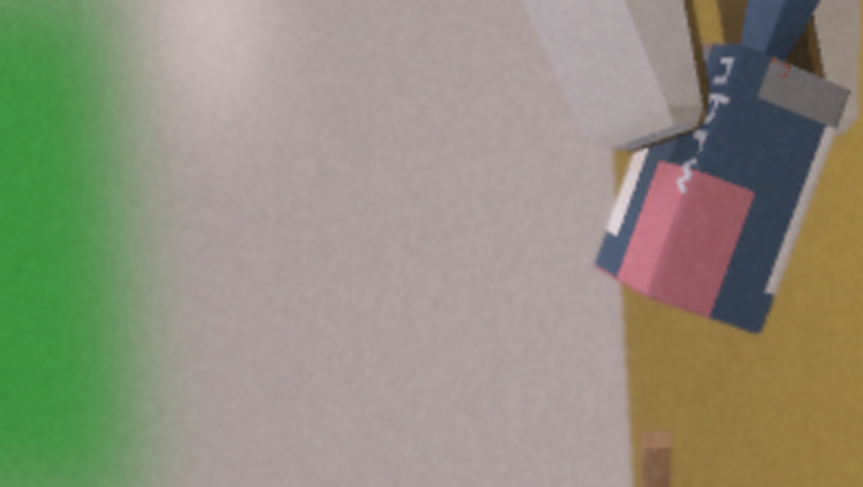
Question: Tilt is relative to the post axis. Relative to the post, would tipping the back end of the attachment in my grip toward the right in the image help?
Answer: No
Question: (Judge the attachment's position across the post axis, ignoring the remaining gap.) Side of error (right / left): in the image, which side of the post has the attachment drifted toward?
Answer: Right
